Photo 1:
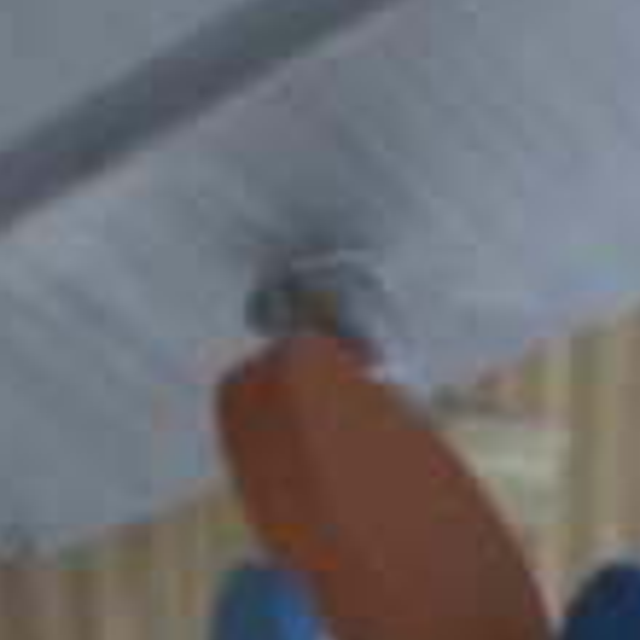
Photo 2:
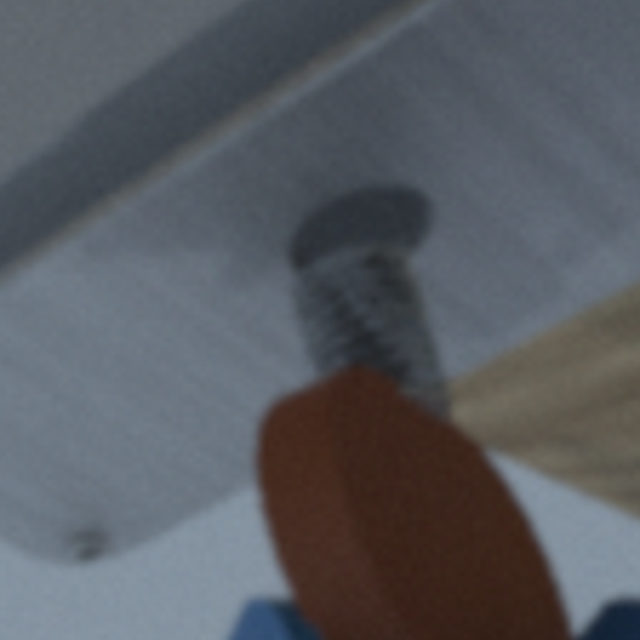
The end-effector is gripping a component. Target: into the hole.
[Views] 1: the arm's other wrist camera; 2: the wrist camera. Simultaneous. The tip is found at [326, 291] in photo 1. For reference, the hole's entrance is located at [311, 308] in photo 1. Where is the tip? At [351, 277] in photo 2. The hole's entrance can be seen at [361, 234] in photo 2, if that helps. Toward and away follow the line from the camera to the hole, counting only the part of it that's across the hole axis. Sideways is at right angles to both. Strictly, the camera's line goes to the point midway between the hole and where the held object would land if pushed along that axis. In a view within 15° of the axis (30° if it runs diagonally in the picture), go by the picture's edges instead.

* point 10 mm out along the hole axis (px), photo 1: [326, 402]
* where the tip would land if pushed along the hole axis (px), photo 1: [324, 280]
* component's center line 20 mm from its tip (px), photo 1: [377, 473]
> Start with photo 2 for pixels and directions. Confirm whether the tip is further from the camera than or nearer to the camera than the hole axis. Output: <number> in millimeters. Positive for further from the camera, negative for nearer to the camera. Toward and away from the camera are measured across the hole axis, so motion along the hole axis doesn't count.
+3.2
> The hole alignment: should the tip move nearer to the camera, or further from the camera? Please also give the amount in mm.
3.2 mm nearer
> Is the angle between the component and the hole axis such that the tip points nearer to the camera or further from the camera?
nearer
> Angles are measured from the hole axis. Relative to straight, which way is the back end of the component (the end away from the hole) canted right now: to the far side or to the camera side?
Far side
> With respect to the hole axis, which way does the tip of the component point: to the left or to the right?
right
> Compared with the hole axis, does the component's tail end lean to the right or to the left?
left
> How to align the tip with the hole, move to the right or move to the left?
right
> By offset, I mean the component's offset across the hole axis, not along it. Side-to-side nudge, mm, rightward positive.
1.8 mm
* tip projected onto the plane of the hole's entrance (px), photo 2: [346, 265]
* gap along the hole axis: 1.3 mm
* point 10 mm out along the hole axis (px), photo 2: [397, 331]
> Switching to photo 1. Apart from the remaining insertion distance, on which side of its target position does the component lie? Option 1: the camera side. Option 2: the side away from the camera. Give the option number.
1
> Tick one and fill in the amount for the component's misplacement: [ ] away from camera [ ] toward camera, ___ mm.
Toward camera, 3.4 mm
